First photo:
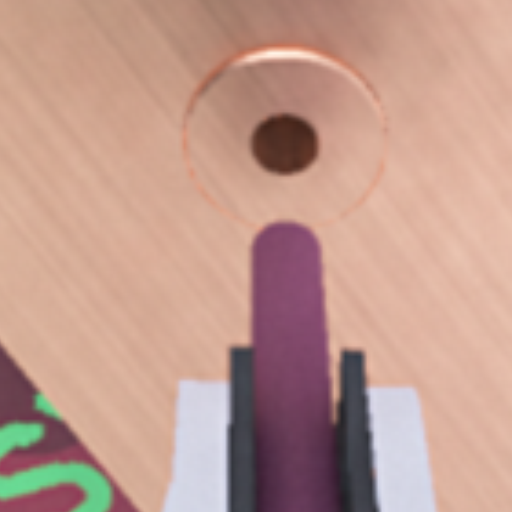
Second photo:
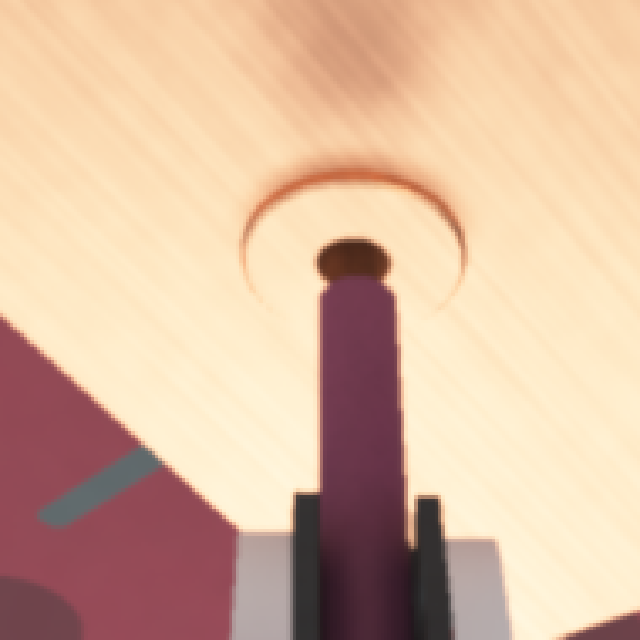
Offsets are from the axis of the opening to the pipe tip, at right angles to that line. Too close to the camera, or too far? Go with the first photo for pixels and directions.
Too far.
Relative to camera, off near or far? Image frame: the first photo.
Far
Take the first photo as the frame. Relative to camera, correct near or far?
Near
